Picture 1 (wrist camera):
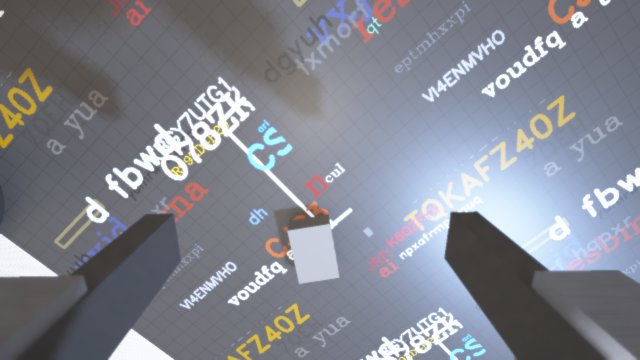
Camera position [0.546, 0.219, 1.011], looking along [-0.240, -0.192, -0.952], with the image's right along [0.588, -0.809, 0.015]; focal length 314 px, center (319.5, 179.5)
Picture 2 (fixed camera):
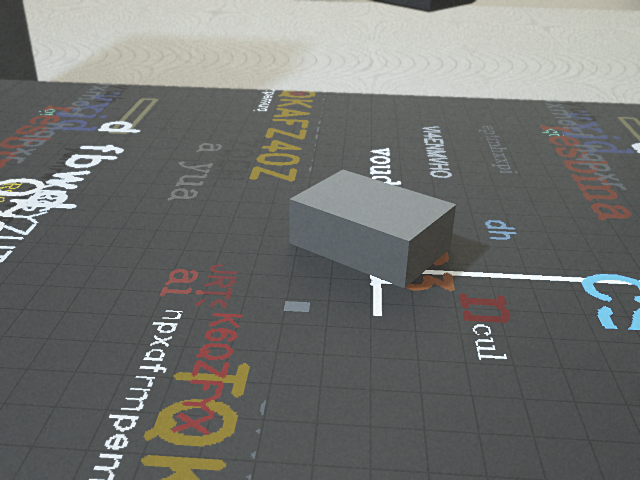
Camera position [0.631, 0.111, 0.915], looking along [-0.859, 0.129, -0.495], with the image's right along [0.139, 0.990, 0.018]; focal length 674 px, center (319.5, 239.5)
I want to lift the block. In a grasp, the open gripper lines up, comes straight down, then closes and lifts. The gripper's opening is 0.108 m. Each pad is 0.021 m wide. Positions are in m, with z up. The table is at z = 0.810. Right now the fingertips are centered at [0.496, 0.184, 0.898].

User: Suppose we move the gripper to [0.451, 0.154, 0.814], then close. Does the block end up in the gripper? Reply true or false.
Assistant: true

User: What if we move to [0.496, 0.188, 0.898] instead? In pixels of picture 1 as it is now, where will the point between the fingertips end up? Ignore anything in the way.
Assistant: [304, 230]

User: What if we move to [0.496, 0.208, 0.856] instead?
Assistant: [275, 173]

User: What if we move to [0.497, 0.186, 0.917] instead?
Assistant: [309, 260]

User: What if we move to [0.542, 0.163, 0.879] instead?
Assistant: [413, 165]

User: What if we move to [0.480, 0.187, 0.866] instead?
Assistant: [291, 227]

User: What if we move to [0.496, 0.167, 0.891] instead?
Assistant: [344, 249]

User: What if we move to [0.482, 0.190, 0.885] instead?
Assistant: [283, 239]

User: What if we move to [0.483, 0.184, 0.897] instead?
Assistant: [295, 257]
